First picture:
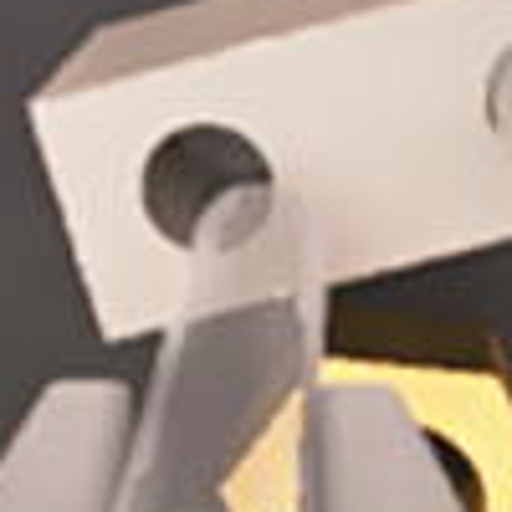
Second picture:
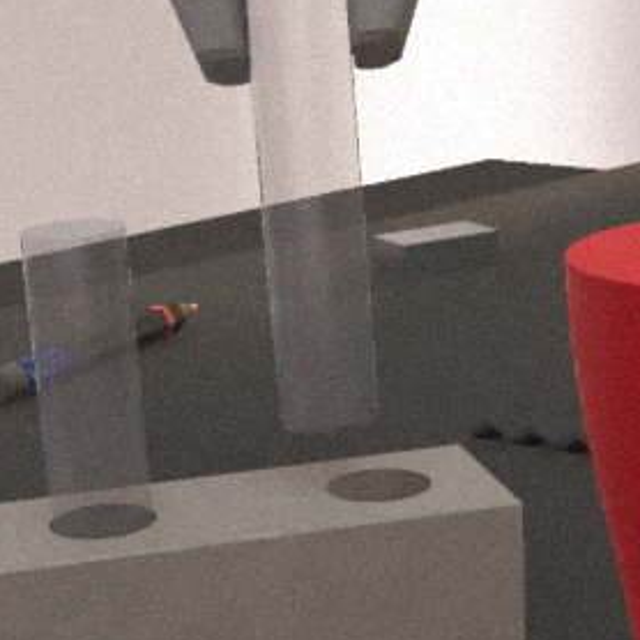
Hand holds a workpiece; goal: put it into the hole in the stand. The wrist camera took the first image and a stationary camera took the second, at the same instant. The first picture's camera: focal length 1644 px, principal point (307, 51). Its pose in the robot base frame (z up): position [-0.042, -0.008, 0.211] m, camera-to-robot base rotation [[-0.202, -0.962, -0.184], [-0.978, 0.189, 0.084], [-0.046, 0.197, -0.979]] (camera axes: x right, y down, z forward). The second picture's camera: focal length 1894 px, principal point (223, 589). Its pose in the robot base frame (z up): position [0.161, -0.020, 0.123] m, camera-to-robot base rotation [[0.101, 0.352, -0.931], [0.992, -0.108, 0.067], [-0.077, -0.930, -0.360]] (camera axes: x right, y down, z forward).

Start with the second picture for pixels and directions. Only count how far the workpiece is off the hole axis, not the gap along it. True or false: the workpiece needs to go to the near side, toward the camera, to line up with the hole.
True

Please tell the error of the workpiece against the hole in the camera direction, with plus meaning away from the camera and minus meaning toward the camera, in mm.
+3.7 mm

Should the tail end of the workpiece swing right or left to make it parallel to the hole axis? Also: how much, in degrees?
right, 1°

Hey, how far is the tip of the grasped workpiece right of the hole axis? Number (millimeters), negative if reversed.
-6.2

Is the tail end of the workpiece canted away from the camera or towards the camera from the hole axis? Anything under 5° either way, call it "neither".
neither
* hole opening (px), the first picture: (207, 188)
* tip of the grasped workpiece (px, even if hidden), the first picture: (260, 244)
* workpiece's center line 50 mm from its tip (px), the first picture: (226, 457)
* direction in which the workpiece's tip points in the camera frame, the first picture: [0.02, -0.20, 0.98]
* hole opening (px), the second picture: (378, 485)
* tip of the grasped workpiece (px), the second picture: (330, 421)
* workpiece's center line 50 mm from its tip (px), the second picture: (299, 50)
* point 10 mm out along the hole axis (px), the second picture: (375, 415)
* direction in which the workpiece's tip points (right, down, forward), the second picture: [0.10, 0.93, 0.36]
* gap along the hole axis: 8.5 mm
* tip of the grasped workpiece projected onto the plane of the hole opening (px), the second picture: (333, 479)
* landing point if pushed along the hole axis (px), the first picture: (266, 219)
